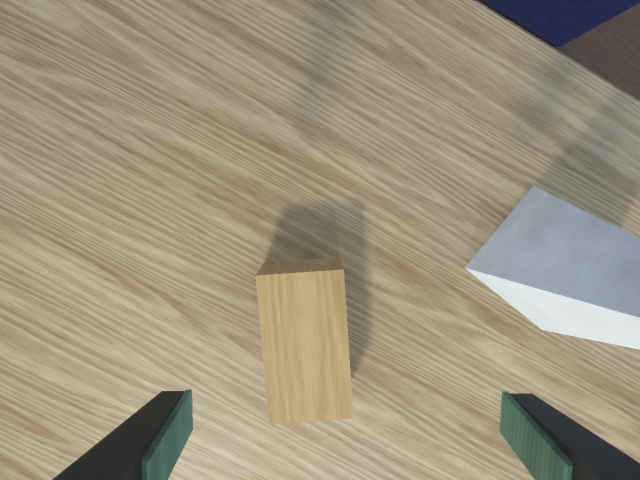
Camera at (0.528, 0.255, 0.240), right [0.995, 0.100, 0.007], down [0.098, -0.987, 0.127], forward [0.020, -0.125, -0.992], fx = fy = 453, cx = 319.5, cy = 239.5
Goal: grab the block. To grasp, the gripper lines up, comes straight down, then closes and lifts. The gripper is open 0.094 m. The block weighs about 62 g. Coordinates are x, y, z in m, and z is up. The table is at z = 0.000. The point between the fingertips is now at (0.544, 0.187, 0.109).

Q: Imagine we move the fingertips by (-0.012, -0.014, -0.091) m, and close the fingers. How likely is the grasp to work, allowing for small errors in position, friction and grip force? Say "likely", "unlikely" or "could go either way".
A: likely

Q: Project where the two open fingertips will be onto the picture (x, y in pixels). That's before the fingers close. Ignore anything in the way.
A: (215, 344) and (400, 346)

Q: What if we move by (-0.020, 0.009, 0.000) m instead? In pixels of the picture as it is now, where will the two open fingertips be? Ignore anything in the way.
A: (127, 375) and (438, 377)

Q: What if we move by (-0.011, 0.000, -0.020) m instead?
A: (175, 378) and (445, 380)
